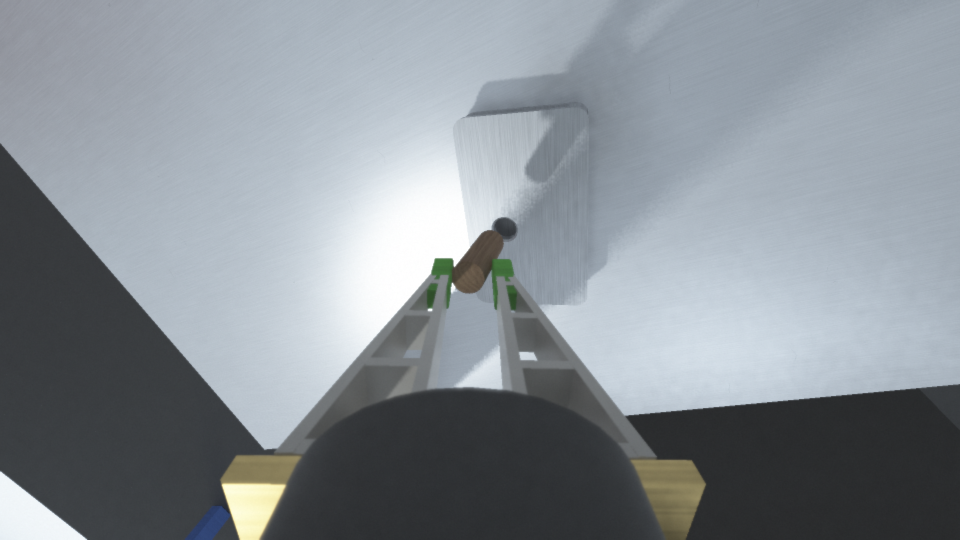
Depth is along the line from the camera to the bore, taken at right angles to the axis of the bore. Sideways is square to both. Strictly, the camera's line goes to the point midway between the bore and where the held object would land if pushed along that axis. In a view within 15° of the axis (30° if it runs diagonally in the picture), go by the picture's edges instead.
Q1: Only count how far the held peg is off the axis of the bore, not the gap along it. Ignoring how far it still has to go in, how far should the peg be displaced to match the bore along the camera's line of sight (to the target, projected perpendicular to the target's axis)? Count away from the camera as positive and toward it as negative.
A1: +10.3 mm

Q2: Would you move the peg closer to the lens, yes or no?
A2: No

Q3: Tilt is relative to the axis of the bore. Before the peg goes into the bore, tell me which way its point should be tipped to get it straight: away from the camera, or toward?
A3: Toward

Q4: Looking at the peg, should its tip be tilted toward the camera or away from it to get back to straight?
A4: toward
